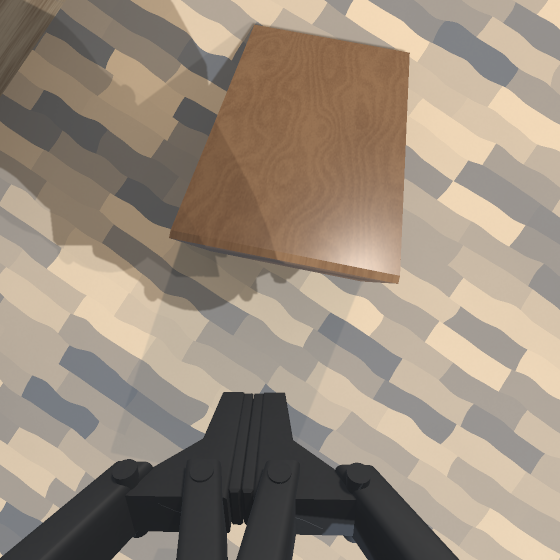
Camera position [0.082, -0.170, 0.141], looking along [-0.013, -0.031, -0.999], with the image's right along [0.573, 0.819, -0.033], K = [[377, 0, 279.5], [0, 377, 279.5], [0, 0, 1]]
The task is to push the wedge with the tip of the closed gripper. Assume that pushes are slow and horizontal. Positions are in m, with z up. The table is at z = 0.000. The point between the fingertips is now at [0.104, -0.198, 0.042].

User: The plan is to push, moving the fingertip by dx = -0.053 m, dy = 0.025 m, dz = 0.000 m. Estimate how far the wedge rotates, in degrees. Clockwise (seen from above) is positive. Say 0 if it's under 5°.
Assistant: 18

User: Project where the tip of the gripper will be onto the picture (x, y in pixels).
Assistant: [217, 188]

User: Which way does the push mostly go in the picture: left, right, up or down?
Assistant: up

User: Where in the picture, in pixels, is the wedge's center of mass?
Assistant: [302, 176]

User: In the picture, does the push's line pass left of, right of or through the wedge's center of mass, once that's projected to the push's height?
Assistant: Left of it
